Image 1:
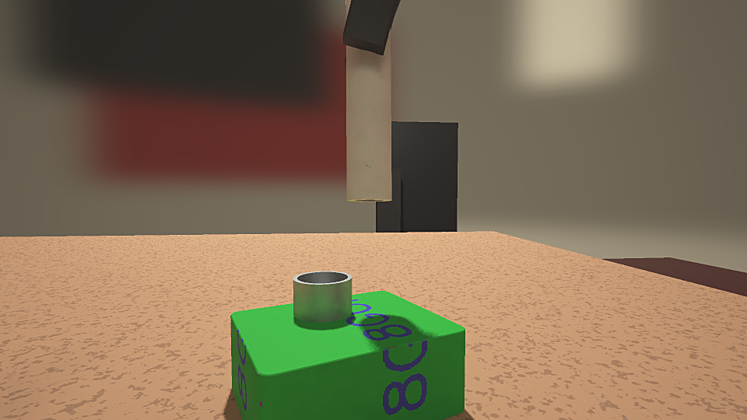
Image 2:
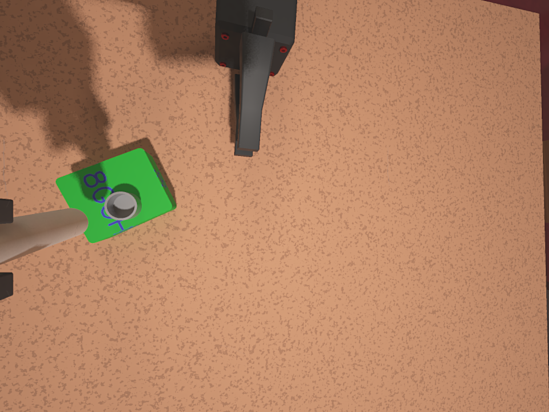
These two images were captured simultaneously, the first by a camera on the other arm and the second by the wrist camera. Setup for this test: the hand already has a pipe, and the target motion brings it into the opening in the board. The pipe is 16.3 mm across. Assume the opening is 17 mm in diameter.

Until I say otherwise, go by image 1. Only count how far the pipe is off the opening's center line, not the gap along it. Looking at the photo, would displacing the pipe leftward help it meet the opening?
Yes
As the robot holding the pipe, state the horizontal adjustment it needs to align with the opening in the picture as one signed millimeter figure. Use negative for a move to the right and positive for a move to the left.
+16.3 mm
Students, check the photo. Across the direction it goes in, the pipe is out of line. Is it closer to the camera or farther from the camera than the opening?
Farther
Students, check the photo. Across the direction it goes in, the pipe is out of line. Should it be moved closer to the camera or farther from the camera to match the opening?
Closer
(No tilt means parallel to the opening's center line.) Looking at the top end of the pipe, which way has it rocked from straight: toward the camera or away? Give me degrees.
Away from the camera, 5°
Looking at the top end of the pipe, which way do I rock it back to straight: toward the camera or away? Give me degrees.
Toward the camera, 5°
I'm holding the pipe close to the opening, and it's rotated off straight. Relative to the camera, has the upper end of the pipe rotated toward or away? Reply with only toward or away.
away
